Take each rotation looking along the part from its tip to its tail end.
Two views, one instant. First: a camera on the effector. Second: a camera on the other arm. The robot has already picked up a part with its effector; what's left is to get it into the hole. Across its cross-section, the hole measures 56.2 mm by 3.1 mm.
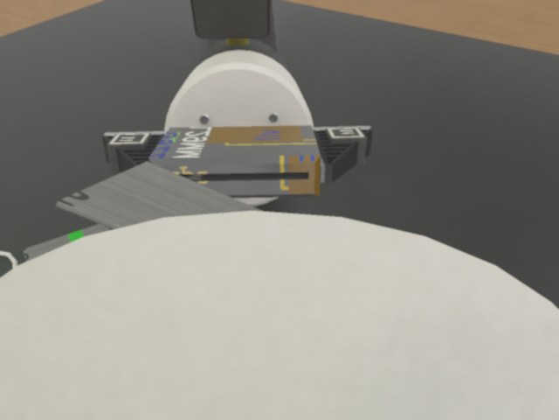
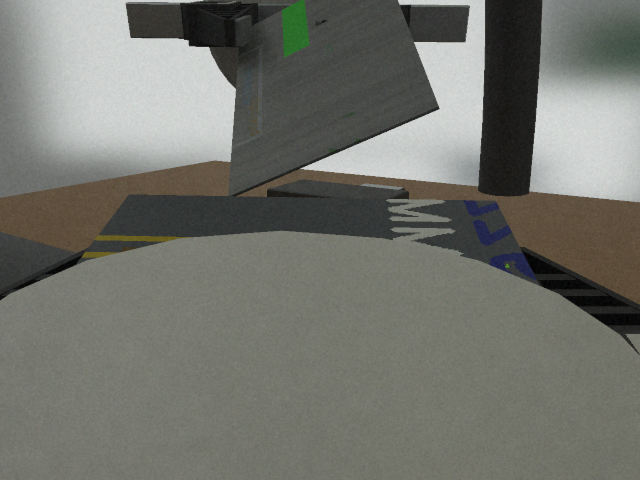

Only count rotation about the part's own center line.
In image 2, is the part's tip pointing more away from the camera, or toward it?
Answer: toward
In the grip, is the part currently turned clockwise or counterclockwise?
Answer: counterclockwise
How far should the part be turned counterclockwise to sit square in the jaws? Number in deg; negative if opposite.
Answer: -25
